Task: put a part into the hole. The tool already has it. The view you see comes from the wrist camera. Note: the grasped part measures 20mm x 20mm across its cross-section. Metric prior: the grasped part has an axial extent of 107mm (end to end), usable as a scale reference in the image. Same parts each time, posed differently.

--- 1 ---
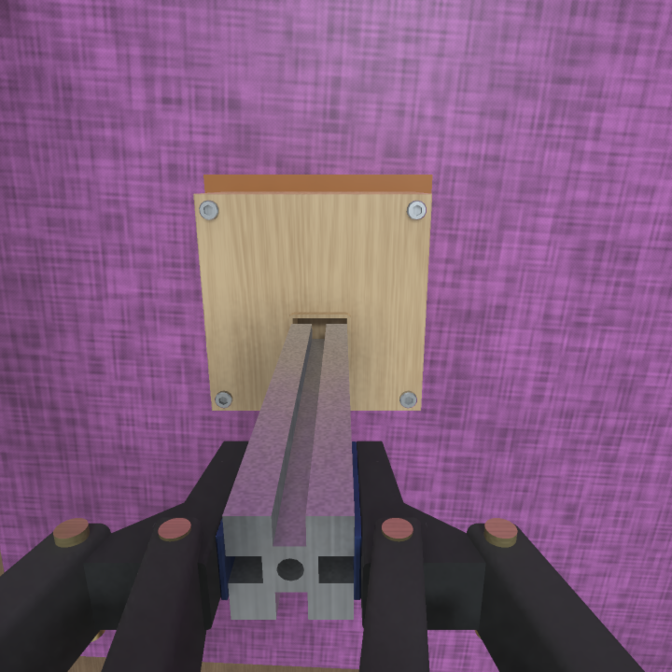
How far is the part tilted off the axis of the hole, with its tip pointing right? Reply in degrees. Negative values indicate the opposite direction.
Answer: 0

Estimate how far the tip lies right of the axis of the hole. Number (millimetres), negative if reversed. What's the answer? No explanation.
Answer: 0.0

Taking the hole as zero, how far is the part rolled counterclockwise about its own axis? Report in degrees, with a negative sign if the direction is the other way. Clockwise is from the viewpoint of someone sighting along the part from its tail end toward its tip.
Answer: 0

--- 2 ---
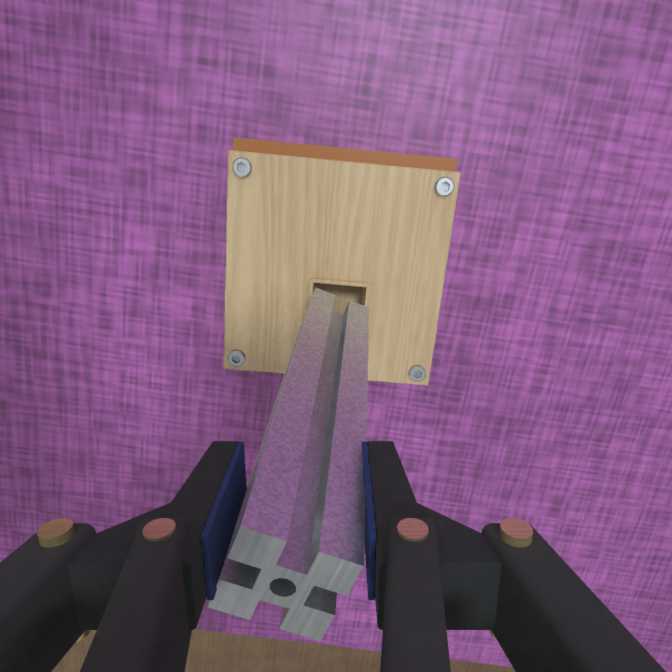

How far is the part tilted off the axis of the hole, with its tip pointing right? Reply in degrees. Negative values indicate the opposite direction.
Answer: 3

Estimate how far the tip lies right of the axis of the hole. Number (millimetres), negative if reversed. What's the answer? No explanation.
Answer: -1.7

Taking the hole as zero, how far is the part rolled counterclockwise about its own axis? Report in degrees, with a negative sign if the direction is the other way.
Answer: -16

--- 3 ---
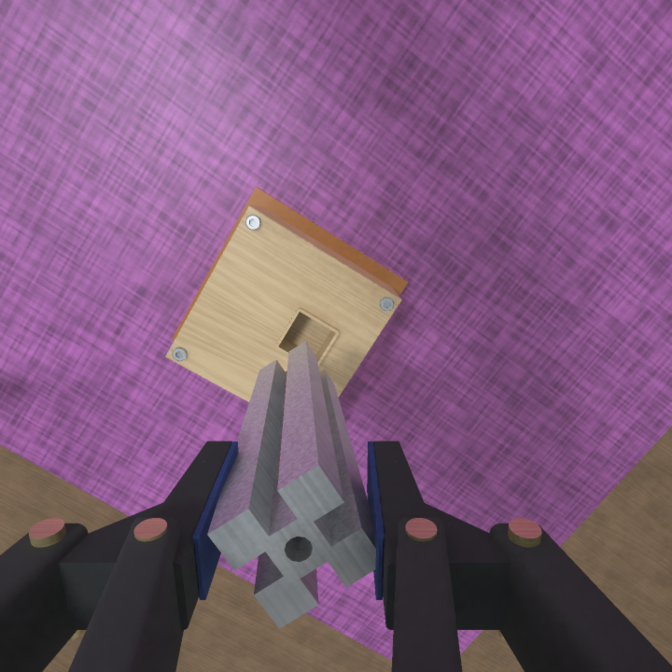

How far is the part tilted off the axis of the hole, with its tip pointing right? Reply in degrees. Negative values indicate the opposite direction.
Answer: -3

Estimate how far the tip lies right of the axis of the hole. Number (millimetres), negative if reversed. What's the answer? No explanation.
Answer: -1.4

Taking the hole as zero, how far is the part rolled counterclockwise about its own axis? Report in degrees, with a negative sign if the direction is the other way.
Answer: -27

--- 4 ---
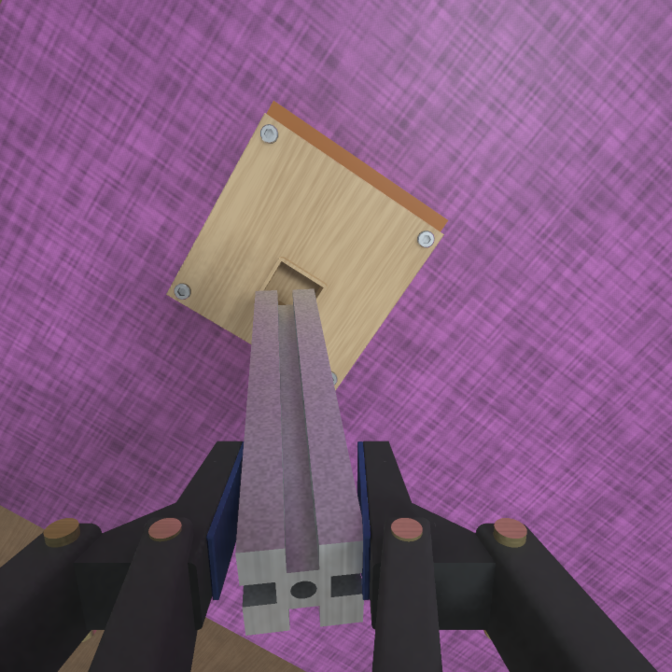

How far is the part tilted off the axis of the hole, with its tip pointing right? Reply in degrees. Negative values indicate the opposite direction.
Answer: -8

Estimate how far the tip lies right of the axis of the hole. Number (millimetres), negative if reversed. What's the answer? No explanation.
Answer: 2.1

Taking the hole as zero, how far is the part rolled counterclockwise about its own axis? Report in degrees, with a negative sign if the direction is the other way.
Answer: 33
